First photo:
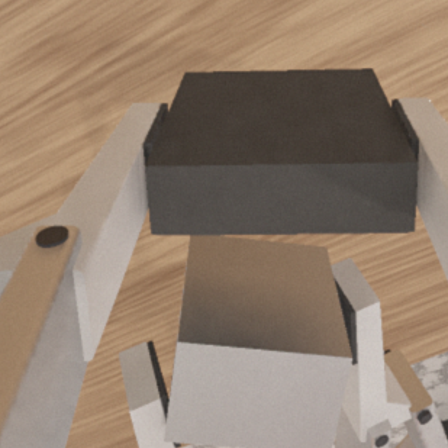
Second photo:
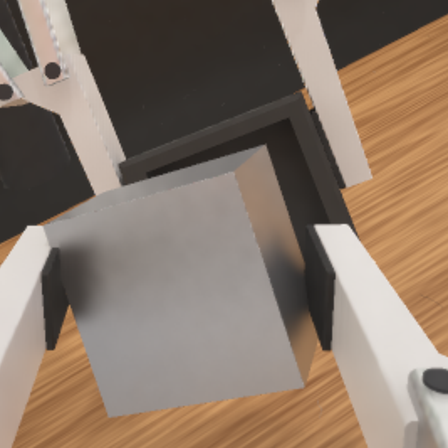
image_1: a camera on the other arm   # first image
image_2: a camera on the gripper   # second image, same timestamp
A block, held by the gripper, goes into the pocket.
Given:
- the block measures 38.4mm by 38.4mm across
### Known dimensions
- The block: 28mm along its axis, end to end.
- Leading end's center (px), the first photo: [262, 288]
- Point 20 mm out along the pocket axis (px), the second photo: [238, 235]
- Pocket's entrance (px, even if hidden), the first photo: [283, 175]
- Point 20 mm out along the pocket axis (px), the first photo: [285, 249]
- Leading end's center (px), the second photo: [208, 254]

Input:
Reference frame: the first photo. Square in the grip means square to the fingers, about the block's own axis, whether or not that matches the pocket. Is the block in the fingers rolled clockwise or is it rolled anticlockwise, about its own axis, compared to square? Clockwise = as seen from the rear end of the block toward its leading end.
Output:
Anticlockwise
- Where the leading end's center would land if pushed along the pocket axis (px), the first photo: [258, 176]

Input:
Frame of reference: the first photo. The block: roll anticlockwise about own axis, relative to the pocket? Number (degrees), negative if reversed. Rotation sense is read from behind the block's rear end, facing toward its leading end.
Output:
-4

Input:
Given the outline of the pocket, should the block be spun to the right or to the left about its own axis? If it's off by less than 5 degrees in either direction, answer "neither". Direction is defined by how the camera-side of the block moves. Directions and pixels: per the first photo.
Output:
neither
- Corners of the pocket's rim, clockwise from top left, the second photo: [145, 172], [289, 117], [346, 264], [201, 312]
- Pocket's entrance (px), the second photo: [244, 217]
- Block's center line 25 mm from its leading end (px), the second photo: [171, 297]

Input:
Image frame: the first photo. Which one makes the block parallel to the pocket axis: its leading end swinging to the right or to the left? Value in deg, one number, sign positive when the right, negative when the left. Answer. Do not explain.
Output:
-10

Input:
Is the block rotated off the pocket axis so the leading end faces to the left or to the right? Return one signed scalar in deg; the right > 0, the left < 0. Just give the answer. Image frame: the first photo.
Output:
+10
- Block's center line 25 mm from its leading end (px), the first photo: [248, 368]
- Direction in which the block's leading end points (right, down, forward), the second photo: [0.34, -0.16, 0.93]
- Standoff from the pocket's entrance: 30.8 mm
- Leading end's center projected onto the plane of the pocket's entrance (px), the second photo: [222, 224]
